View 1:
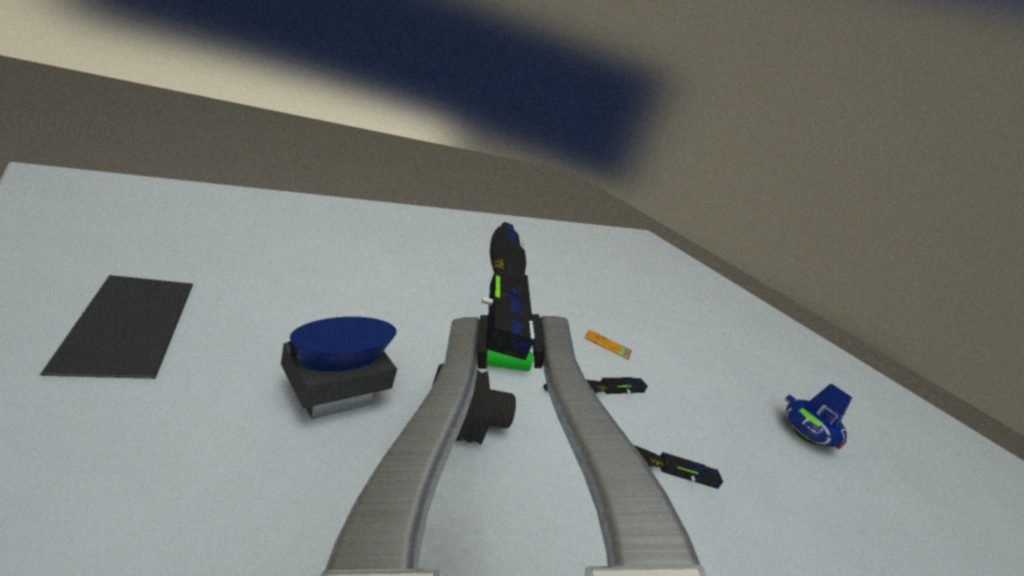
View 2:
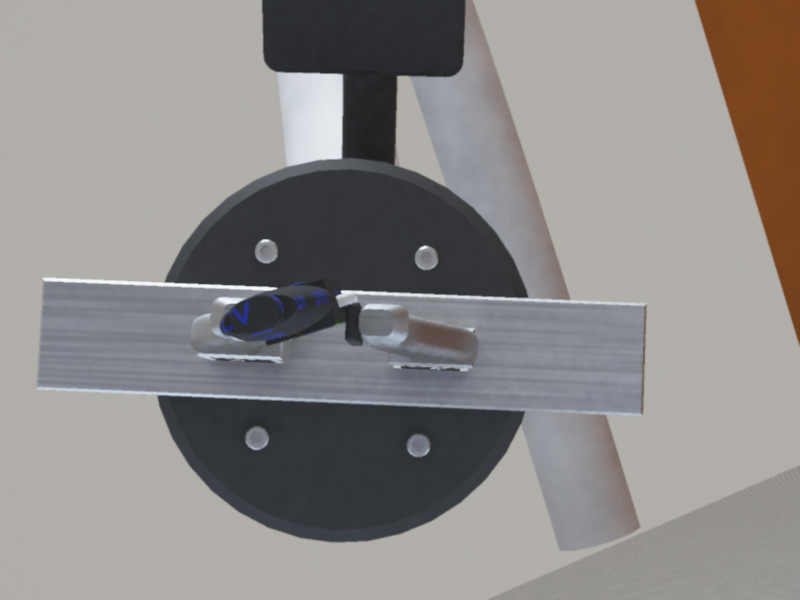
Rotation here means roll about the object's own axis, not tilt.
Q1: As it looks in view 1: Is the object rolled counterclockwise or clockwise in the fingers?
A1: clockwise
